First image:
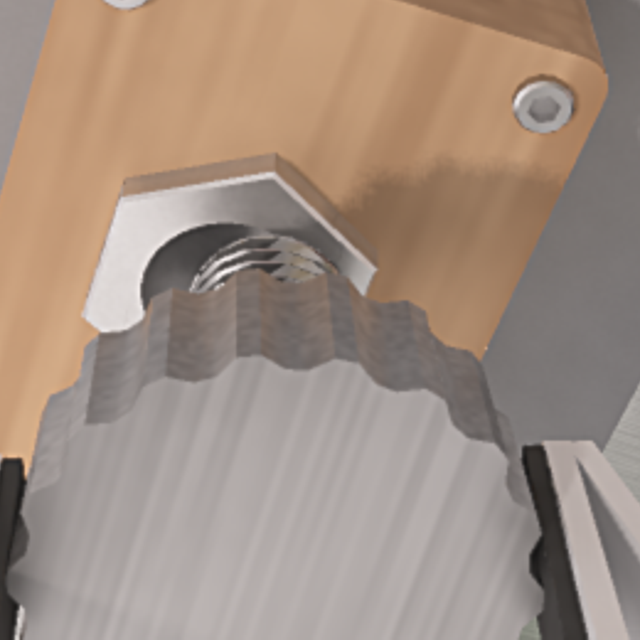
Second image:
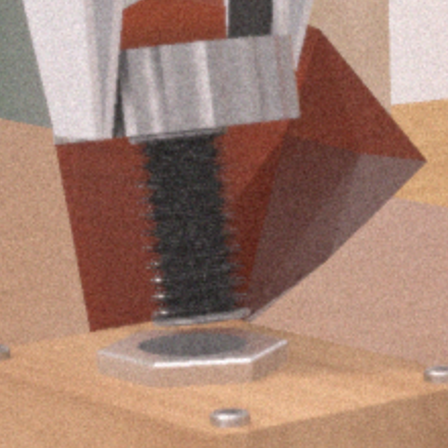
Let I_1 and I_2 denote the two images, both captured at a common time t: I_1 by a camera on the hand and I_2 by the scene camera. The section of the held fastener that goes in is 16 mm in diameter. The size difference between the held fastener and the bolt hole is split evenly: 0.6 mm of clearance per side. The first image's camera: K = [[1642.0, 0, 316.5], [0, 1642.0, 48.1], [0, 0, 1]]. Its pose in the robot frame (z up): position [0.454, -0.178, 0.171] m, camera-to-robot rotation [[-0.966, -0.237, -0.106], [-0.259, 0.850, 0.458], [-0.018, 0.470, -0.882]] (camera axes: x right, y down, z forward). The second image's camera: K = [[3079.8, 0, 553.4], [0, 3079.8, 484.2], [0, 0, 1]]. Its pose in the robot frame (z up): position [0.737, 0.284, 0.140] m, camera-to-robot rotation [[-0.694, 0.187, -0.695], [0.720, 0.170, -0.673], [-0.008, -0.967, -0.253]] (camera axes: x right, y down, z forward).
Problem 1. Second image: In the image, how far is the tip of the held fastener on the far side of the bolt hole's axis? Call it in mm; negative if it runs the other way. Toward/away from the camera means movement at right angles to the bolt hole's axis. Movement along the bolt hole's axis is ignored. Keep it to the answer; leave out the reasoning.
3.9
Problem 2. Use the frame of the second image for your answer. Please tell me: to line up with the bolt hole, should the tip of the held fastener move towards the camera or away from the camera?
Towards
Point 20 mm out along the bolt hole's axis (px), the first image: (212, 435)
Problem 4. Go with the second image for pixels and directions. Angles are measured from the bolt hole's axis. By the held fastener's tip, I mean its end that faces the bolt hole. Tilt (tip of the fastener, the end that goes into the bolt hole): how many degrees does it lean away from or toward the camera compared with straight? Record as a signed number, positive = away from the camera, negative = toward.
-8°
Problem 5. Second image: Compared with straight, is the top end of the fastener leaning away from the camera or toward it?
Away
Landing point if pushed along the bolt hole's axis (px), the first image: (269, 287)
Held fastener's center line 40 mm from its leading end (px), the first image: (277, 569)
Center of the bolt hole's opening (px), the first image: (228, 296)
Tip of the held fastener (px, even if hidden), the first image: (268, 305)
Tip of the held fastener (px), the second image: (201, 321)
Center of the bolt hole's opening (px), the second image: (192, 344)
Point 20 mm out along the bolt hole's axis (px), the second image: (187, 217)
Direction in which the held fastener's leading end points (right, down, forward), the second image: [0.11, 0.99, 0.13]
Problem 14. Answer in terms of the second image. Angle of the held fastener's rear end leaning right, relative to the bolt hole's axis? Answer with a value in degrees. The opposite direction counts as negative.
-5
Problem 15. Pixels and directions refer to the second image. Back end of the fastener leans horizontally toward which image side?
Left
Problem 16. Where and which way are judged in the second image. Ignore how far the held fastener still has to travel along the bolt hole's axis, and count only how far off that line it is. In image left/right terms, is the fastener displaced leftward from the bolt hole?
No
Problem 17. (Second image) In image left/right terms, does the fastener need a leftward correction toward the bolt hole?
Yes
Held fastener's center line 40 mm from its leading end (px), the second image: (169, 64)
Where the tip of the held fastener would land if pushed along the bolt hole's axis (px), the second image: (202, 339)
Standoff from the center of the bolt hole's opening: 2.9 mm
